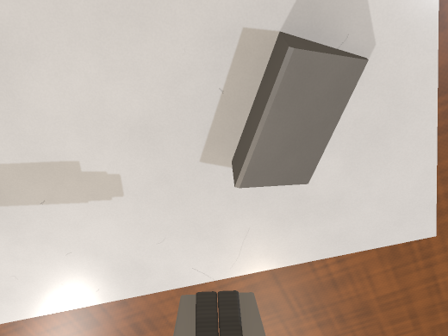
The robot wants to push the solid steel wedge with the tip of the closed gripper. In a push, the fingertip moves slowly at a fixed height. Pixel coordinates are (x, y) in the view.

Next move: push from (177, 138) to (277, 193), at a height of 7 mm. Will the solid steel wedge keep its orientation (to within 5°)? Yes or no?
No
